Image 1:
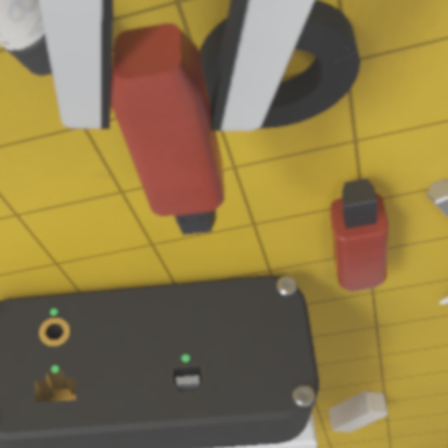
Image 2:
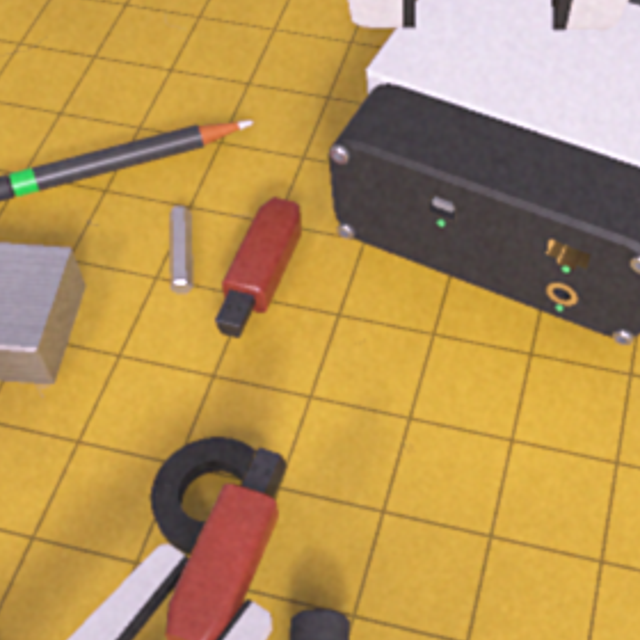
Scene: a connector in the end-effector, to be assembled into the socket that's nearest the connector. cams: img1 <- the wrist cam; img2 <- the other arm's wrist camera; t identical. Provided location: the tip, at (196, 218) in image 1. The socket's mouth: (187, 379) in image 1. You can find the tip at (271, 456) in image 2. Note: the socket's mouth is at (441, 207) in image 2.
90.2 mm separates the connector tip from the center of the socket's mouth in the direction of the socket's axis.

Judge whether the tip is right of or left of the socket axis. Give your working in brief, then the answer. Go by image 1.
Tip at (196, 218), socket at (187, 379)
Gap along the axis ≈ 90.2 mm
Pushed straight in, it lands at (201, 379)
Its miss has a component of 13.6 px right
Scale that way ≈ 3.46 px/mm
Offset = 13.6 / 3.46 = 3.9 mm
Answer: right
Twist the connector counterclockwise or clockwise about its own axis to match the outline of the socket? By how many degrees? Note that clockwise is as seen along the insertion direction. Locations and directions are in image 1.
counterclockwise, 3°
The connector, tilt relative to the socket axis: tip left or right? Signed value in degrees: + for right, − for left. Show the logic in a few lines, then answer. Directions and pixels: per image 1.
Tip at (196, 218)
30 mm back along its center line: (169, 126)
If it were straight, that would be at (193, 124)
The difference has a component of 24.6 px left
At about 6.04 px/mm, that's 24.6 / 6.04 = 4.1 mm
Its rear end leans asin(4.1 / 30) = 8° that way, so its tip points right
Answer: +8
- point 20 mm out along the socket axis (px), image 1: (185, 353)
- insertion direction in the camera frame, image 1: [0.11, 0.42, 0.90]
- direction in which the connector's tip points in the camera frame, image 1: [0.24, 0.42, 0.87]
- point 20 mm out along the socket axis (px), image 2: (411, 257)
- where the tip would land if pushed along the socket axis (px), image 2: (429, 202)
